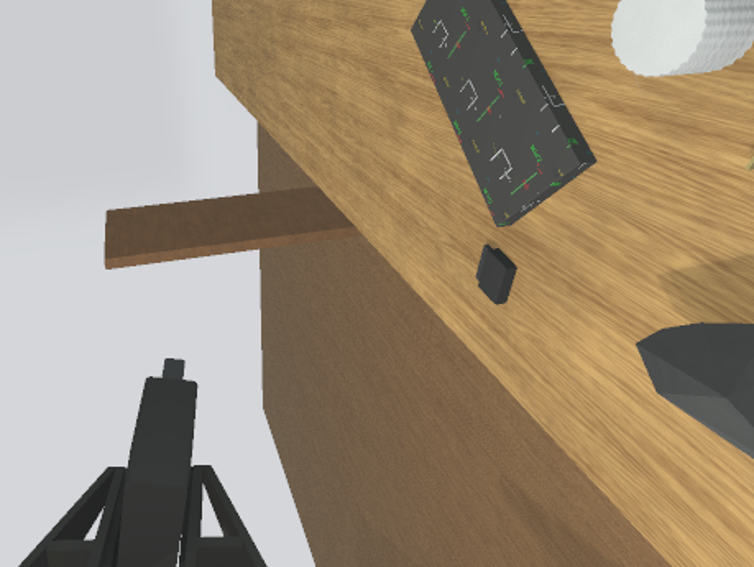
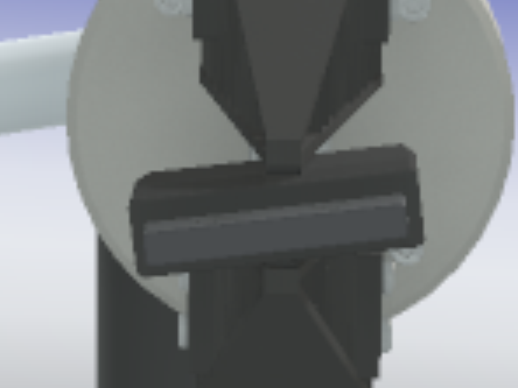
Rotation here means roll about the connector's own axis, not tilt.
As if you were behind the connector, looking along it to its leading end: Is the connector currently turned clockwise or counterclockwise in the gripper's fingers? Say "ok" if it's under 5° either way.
Clockwise
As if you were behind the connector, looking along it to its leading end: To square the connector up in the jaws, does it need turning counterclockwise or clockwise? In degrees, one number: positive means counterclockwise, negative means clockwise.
8
